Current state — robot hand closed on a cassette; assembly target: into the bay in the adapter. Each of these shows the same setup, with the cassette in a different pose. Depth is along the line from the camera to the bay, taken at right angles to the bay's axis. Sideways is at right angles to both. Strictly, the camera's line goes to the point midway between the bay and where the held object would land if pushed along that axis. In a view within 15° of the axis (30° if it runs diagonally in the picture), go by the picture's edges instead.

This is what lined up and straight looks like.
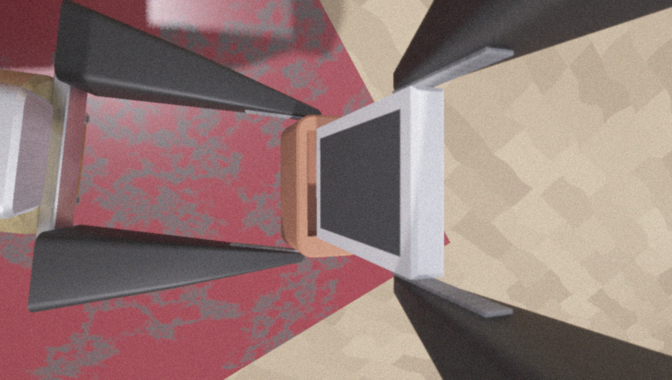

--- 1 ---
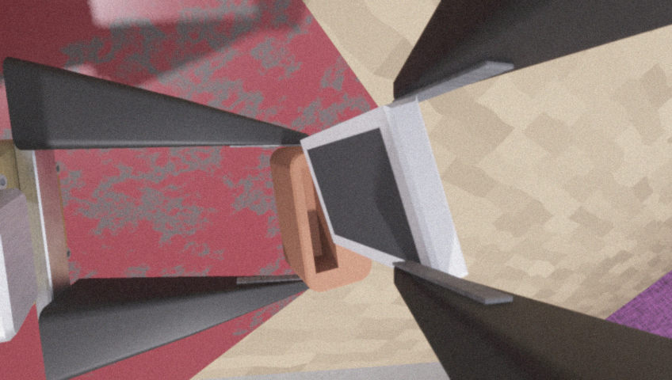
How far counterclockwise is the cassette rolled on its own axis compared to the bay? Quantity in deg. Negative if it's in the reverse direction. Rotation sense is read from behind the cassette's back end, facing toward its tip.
9

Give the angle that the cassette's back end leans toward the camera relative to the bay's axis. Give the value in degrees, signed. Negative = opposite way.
6

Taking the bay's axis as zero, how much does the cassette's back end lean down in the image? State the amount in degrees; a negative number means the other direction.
-5

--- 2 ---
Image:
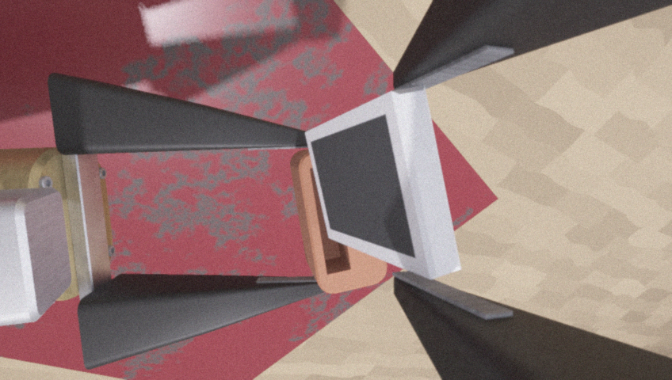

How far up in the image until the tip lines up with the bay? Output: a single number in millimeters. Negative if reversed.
-12.8

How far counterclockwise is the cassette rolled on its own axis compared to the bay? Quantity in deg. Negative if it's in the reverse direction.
3

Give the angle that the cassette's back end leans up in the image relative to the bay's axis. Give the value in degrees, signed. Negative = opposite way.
5

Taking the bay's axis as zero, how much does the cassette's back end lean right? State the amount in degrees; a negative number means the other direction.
6

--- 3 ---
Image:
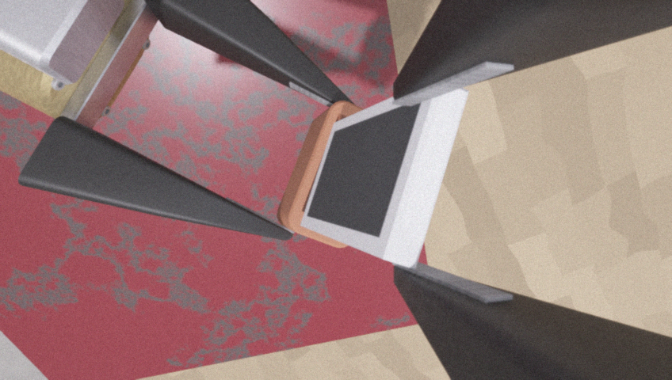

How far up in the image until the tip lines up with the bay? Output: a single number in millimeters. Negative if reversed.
4.3

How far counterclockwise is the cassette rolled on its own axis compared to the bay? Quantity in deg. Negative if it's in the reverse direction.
3

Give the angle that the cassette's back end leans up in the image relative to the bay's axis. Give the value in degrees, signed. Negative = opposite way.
-2

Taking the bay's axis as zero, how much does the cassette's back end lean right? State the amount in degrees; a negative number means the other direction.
2

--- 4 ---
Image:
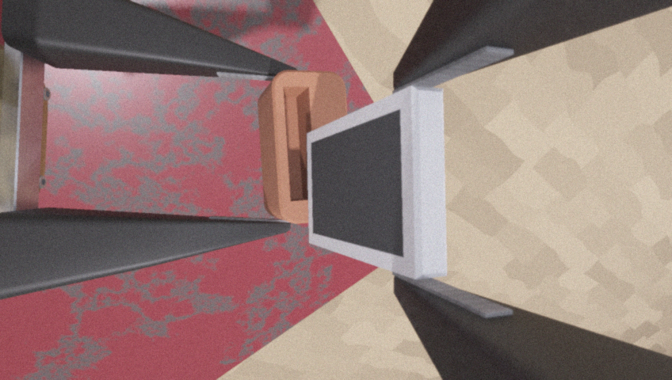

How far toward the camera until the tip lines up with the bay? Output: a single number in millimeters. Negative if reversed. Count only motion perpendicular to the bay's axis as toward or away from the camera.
2.9

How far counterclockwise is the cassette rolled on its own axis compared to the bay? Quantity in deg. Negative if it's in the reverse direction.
-3

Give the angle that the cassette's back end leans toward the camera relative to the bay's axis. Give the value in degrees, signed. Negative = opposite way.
-2

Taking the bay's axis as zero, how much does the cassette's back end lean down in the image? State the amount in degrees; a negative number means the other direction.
-1

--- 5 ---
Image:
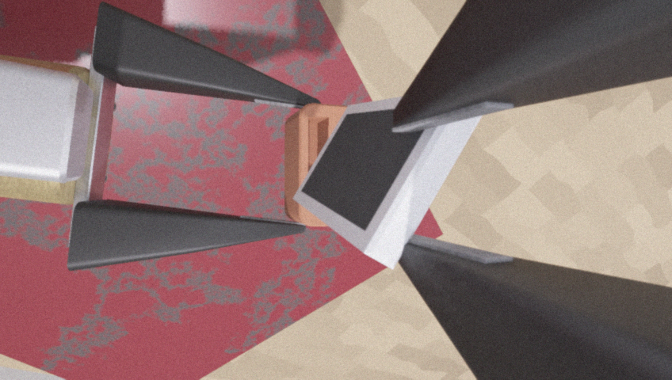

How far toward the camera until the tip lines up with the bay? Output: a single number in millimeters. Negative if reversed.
-5.4

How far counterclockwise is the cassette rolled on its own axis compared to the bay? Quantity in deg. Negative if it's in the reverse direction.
-30

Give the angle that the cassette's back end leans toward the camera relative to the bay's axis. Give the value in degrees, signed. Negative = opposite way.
2

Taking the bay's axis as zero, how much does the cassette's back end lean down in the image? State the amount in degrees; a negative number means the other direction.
7

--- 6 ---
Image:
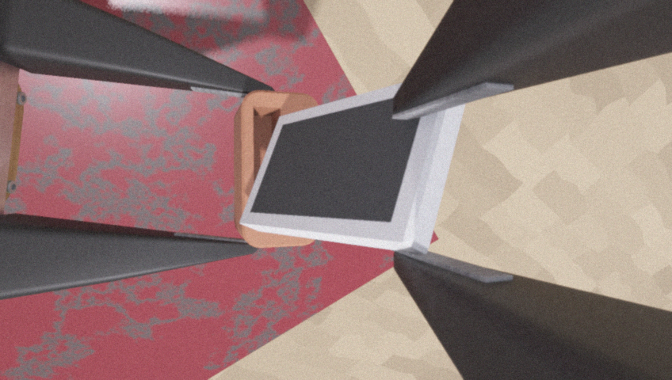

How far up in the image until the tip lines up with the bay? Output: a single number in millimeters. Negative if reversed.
2.3

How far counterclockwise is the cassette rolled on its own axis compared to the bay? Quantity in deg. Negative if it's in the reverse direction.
-23

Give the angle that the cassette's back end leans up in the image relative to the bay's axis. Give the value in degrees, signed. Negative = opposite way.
1

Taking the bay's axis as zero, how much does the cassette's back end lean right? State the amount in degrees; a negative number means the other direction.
21

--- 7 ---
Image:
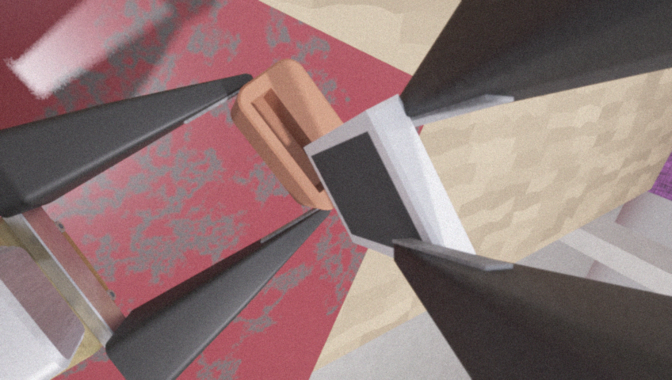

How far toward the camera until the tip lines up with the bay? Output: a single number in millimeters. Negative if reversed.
10.7

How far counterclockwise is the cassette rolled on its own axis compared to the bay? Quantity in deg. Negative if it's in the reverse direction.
-11

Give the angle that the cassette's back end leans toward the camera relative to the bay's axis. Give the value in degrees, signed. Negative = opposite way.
4

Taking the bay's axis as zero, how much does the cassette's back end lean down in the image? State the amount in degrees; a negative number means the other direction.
-2
